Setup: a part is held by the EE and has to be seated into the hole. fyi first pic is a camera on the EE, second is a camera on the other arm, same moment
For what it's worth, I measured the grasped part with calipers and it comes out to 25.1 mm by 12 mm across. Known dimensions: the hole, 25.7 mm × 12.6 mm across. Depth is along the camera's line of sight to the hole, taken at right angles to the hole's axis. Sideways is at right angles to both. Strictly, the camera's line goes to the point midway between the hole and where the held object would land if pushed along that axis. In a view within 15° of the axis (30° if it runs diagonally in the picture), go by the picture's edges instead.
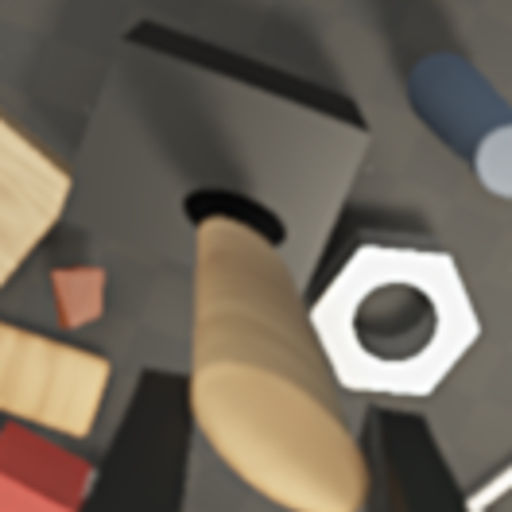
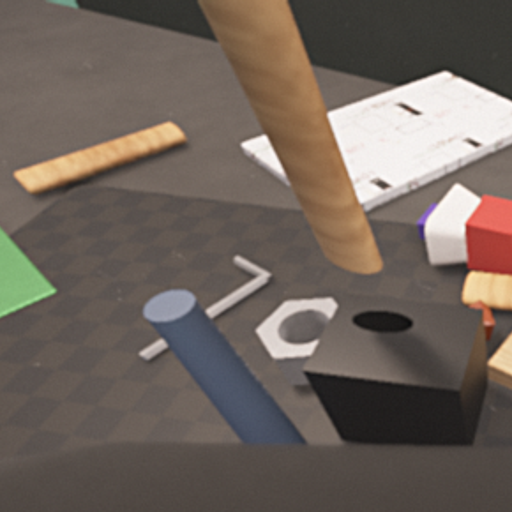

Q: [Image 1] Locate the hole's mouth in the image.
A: [234, 219]
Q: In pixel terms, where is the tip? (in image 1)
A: [247, 263]
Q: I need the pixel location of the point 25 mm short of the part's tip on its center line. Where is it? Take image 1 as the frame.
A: [252, 290]
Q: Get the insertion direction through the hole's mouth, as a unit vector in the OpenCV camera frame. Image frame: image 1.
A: [-0.01, -0.44, 0.90]
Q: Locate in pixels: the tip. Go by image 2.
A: [353, 259]
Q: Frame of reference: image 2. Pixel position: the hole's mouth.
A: [382, 321]
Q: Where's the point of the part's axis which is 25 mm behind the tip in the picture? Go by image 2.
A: [326, 197]
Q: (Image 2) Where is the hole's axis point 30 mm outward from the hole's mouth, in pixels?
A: [363, 258]
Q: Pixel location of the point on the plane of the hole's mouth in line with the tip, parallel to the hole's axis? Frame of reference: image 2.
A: [373, 320]
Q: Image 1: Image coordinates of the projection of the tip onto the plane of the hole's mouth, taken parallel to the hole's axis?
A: [250, 225]
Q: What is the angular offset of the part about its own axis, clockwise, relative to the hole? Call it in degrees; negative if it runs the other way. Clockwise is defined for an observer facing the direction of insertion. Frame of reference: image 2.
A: 21
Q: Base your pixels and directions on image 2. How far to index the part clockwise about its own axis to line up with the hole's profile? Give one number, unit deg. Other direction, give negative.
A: -21
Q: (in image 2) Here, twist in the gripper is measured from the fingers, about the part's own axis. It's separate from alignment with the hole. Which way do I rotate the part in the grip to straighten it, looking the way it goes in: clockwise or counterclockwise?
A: counterclockwise
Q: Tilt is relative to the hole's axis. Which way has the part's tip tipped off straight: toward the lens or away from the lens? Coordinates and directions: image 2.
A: Away from the lens, by 6°.
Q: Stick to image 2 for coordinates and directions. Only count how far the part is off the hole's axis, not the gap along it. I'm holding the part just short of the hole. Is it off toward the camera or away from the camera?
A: It's off away from the camera.
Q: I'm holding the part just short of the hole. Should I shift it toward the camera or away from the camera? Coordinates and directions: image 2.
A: I should shift it toward the camera.
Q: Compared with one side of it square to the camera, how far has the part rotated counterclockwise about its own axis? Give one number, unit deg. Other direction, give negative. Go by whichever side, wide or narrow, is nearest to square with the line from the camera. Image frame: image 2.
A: 35
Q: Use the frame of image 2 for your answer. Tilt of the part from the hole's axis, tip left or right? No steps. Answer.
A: right
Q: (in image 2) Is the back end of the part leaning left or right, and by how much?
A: Left, 4°
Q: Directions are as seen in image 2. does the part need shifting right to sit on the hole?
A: yes
